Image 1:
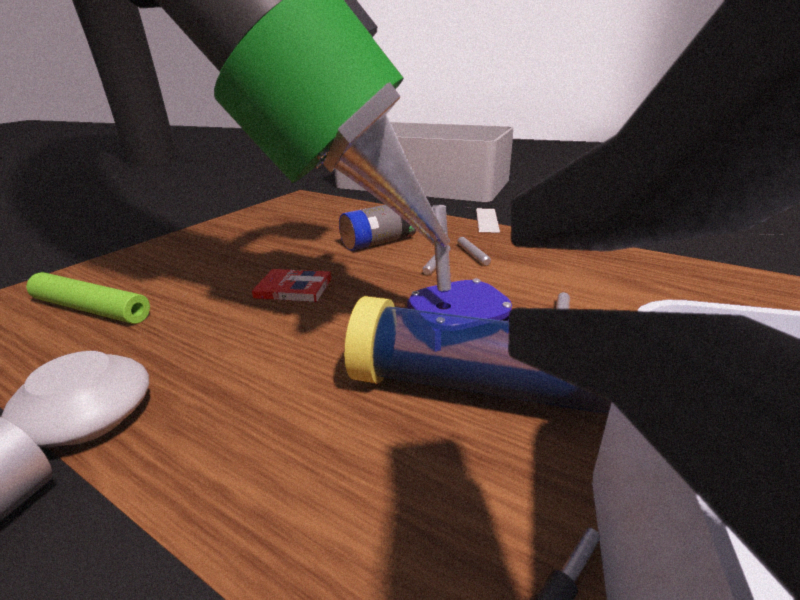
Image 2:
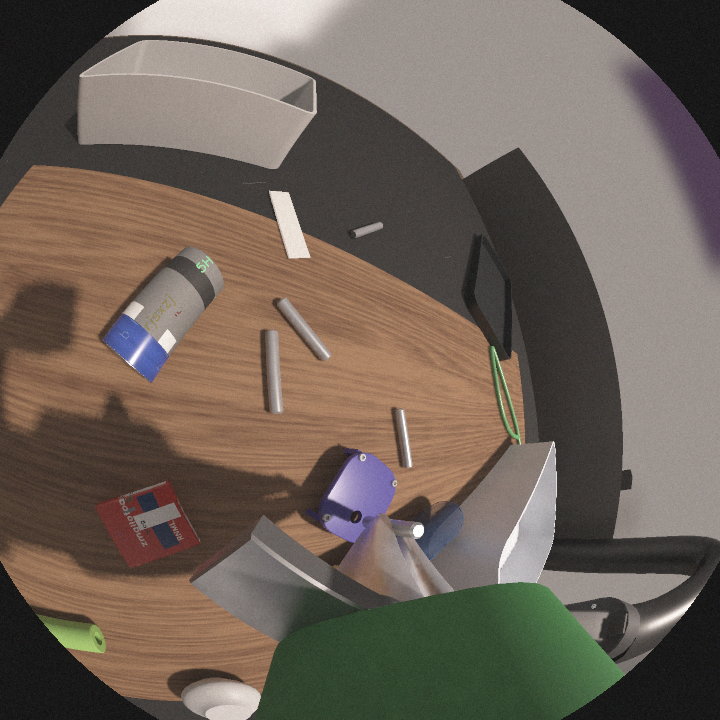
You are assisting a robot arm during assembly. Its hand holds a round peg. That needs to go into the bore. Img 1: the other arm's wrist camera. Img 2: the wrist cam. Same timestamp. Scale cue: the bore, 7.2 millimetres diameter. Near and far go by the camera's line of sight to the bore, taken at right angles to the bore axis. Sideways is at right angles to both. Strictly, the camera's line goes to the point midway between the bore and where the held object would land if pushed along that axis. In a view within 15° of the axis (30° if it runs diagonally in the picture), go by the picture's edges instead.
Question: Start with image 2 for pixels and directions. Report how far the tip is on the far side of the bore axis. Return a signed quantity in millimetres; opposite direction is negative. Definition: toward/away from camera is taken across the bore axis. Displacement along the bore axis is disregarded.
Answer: 0.7

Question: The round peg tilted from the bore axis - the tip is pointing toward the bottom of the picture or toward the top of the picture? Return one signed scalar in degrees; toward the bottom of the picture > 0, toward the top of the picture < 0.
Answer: 4.5

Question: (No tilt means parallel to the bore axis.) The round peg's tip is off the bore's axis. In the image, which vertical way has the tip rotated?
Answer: Down

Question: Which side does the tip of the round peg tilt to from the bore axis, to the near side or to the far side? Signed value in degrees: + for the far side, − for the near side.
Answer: 16.8

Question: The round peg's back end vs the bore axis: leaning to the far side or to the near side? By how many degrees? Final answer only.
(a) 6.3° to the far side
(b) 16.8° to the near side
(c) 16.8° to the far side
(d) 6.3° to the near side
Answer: b
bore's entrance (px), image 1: [443, 305]
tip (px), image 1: [444, 291]
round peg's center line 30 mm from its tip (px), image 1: [439, 226]
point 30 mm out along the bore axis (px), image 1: [445, 246]
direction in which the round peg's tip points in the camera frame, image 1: [0.09, 0.98, 0.20]
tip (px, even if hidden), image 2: [367, 522]
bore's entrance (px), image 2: [356, 517]
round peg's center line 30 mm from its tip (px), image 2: [403, 528]
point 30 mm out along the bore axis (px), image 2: [400, 533]
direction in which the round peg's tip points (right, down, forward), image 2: [-0.43, 0.44, 0.79]
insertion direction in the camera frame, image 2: [-0.62, 0.21, 0.76]
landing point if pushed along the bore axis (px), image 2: [356, 517]
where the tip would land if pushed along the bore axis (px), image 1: [443, 306]

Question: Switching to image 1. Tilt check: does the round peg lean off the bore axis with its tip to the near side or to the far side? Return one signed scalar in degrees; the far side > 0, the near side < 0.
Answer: -16.5

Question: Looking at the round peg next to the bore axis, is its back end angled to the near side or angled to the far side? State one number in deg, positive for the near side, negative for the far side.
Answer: -16.5

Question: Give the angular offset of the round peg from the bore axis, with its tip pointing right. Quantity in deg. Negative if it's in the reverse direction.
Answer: 5.6
